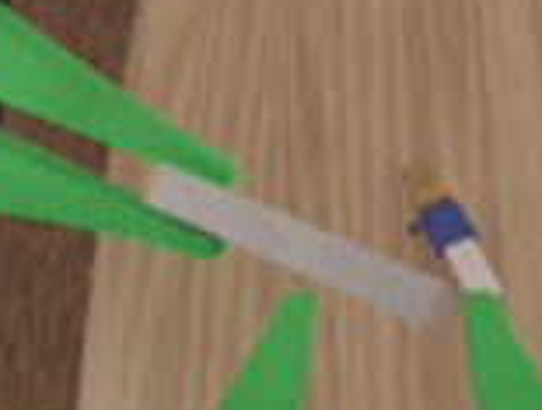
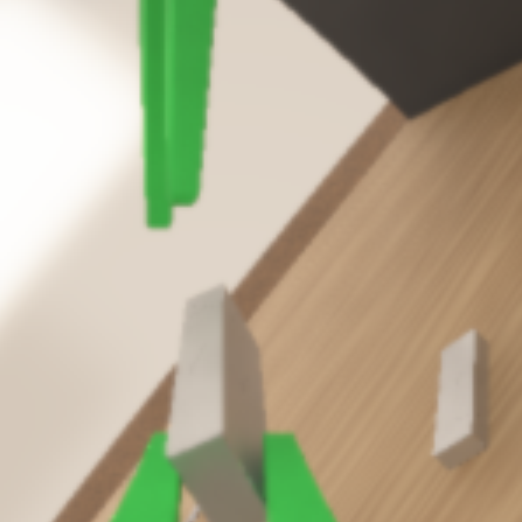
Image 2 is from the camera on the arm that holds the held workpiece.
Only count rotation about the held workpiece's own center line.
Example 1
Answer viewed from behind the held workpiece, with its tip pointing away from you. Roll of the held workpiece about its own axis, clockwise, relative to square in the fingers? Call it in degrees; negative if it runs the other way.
-27
